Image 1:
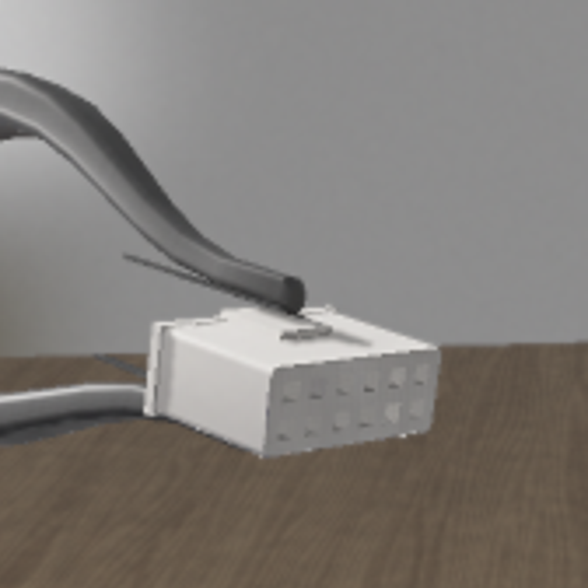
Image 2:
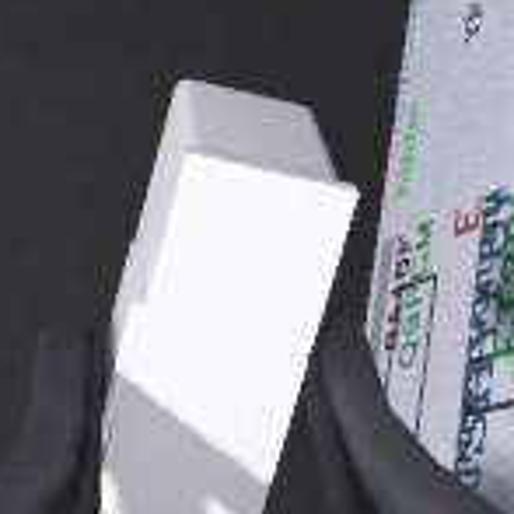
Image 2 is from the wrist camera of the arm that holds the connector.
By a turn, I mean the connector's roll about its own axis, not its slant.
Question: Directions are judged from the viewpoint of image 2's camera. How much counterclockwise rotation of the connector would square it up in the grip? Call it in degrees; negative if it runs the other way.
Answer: 15.1
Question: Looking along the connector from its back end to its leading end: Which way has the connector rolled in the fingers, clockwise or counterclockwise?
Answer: clockwise
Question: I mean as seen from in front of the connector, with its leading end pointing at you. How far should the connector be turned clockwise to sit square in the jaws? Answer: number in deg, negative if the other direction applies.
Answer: 15.1
